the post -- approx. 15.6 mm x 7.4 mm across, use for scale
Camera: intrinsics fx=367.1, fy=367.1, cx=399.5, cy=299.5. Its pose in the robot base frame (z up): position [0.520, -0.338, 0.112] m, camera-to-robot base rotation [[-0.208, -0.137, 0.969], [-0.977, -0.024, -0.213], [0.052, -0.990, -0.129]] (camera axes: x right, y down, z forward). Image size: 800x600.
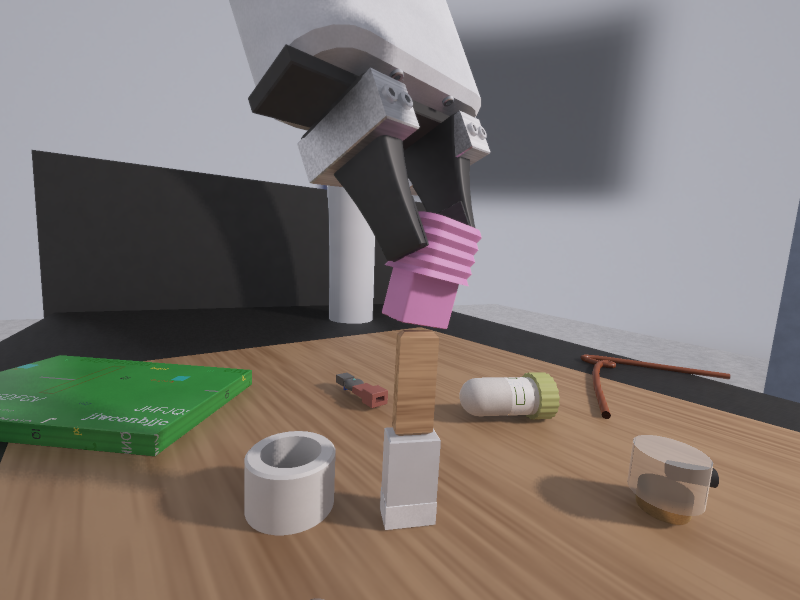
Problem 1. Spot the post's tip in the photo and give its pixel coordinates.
[418, 331]

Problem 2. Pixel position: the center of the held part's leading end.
[414, 321]

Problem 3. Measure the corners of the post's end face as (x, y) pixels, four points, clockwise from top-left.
[402, 330], [431, 330], [433, 332], [404, 332]

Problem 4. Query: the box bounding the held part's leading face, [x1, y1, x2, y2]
[380, 312, 448, 329]

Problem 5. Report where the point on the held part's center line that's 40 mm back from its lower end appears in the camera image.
[439, 226]

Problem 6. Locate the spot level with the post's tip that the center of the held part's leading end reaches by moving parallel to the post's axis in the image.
[414, 328]

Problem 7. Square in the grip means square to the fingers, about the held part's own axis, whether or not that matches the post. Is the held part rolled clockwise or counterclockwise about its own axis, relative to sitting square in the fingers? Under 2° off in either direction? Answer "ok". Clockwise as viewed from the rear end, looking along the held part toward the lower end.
clockwise

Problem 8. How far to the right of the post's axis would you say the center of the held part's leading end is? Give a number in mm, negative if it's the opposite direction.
-1.7

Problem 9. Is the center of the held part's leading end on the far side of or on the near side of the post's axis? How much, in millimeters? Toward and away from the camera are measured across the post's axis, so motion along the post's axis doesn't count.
far side, 4.9 mm

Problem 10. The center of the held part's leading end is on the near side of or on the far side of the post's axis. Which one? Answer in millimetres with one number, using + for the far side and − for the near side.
4.9

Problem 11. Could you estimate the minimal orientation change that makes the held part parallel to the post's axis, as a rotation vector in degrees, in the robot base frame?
[-12, 0, 0]

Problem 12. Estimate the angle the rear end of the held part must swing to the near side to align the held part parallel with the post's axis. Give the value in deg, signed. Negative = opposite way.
3

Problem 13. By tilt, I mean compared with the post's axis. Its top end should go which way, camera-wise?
Toward the camera.

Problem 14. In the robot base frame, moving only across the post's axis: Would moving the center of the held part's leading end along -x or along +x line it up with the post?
-x

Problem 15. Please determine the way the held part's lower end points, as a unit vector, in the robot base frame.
[0.00, 0.20, -0.98]

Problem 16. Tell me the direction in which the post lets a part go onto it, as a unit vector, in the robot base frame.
[0.00, 0.00, -1.00]

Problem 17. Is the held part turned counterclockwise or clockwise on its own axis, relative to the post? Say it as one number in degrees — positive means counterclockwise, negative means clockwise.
21

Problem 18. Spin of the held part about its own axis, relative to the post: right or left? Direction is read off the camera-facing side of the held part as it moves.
right

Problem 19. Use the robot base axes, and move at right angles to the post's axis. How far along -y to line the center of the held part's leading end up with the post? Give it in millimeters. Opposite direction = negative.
0.4

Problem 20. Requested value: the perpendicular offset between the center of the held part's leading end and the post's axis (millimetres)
5.2 mm
